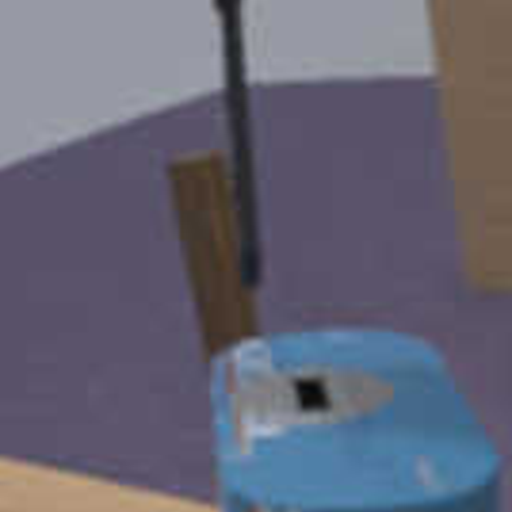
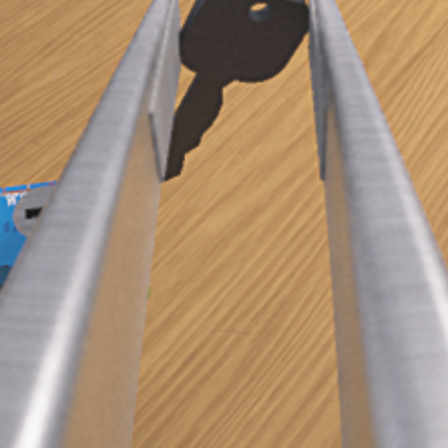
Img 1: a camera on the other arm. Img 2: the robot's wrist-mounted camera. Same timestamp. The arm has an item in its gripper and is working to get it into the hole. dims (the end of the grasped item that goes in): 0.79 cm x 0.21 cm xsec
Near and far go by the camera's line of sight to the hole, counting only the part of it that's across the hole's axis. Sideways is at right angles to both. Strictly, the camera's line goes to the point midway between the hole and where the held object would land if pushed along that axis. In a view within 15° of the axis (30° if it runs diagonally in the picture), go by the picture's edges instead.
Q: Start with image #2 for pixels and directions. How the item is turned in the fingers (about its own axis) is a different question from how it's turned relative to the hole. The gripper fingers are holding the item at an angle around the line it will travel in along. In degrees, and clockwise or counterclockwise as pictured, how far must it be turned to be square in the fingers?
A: 11 degrees, clockwise

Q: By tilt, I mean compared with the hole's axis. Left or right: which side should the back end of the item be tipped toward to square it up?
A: Left

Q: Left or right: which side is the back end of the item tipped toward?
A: Right

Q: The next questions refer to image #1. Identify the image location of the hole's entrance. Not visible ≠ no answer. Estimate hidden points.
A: (311, 394)

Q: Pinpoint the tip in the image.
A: (251, 287)

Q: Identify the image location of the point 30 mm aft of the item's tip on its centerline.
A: (230, 17)

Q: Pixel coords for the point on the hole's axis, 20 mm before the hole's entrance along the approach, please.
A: (303, 159)

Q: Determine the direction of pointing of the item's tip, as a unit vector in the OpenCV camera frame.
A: [0.10, 1.00, 0.00]

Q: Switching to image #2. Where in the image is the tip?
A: (161, 176)

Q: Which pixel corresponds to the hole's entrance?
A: (43, 212)

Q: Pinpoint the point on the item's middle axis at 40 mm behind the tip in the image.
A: (235, 47)

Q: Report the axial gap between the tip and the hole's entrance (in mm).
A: 2.2 mm

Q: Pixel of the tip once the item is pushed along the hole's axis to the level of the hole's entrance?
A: (162, 182)

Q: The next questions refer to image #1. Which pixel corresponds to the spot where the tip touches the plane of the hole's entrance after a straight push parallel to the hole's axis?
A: (253, 308)

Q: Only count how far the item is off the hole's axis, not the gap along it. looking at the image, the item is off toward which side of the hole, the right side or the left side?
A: the left side

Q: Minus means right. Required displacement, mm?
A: -5.0 mm
